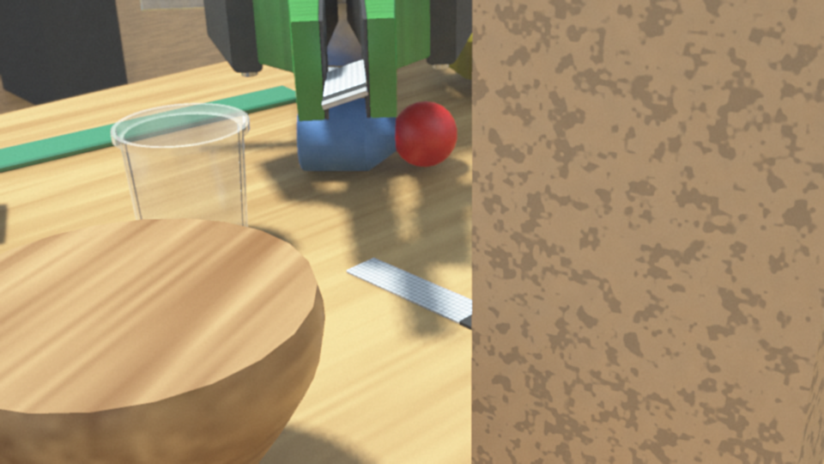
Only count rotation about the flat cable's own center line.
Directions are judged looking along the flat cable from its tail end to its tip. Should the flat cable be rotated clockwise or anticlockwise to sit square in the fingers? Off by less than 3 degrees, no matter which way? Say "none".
Anticlockwise
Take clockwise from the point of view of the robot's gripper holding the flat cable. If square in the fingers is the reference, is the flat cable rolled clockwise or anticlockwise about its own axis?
Clockwise
